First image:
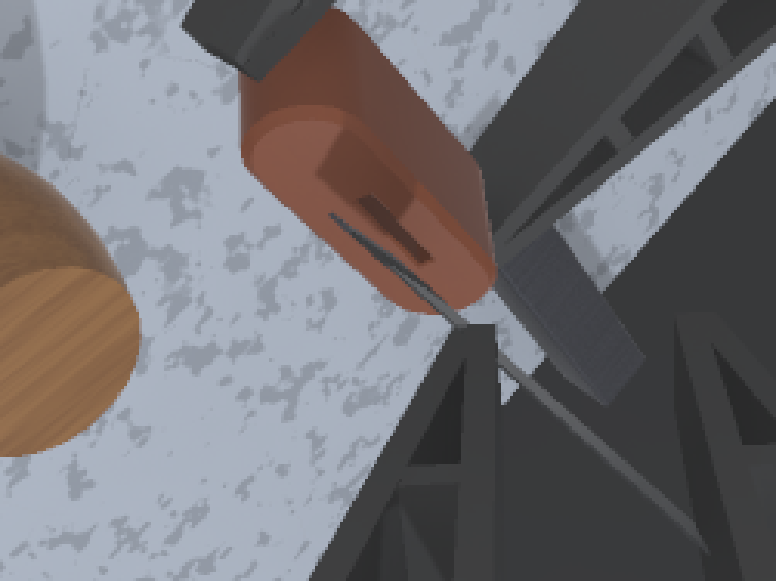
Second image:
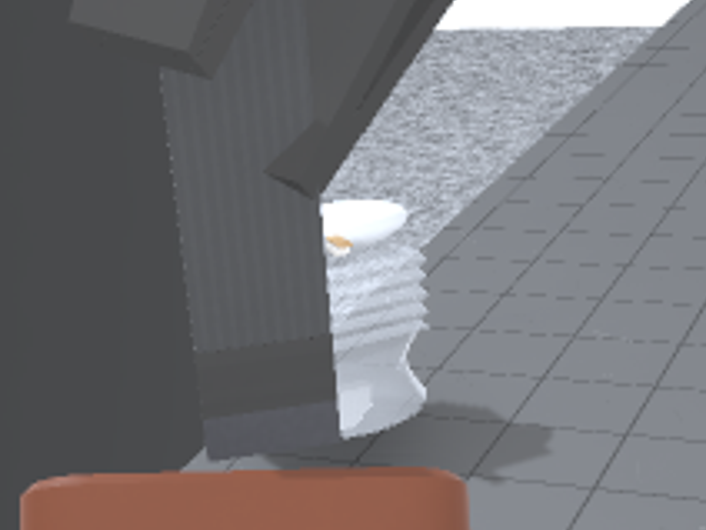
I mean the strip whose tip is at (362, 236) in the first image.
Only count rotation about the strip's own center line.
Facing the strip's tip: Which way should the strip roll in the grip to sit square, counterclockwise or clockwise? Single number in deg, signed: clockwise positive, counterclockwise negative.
-33
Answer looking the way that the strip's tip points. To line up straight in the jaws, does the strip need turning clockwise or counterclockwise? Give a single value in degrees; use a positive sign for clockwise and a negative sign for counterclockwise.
+33
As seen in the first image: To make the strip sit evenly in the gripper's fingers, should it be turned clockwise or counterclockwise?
clockwise
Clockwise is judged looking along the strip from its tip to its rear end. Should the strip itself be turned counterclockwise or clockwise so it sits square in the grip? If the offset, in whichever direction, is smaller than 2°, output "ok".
counterclockwise
